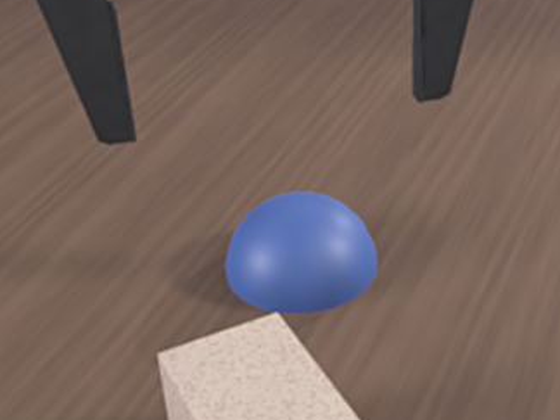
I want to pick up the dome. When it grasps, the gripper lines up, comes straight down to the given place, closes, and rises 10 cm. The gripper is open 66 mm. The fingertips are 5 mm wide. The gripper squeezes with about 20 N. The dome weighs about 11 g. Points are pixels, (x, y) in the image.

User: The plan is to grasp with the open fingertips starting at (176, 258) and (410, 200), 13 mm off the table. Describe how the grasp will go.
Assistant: It slips out of the fingers as they lift.
